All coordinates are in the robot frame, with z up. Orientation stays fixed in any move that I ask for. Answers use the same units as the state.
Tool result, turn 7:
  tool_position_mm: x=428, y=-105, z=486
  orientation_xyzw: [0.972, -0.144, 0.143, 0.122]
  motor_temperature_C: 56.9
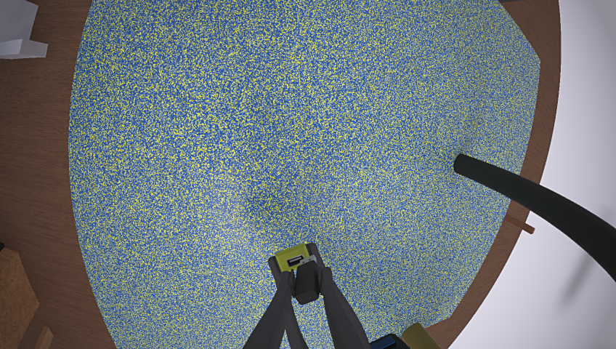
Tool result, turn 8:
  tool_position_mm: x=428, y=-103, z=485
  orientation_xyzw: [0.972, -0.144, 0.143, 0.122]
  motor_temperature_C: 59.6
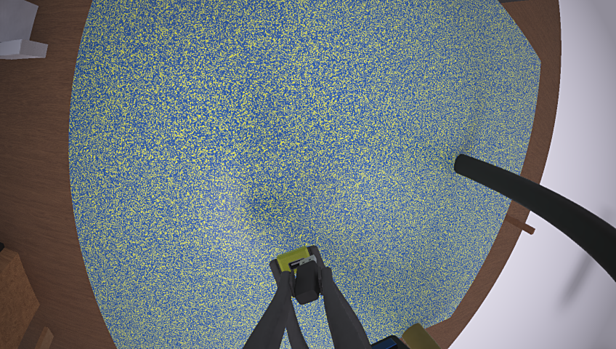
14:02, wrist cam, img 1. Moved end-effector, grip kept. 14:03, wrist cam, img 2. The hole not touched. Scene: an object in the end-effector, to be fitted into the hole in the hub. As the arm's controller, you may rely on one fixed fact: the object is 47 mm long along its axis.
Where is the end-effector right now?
x=428, y=-103, z=485

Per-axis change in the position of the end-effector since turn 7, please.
x=0, y=2, z=-1
